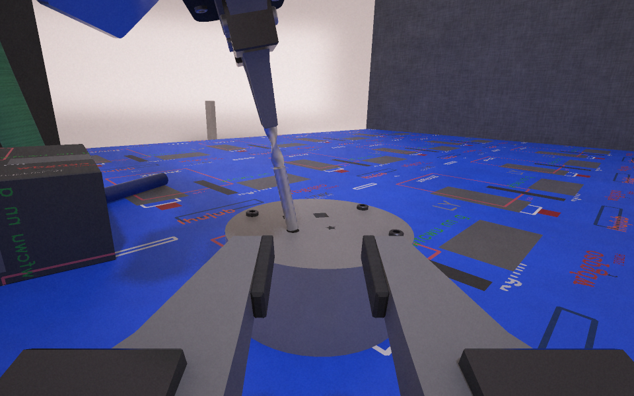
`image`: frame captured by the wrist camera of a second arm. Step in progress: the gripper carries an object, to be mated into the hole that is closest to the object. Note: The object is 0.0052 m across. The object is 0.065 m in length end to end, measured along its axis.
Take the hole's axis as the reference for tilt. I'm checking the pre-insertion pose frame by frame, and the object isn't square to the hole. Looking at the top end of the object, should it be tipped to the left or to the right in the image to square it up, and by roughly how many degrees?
To the right, about 12°
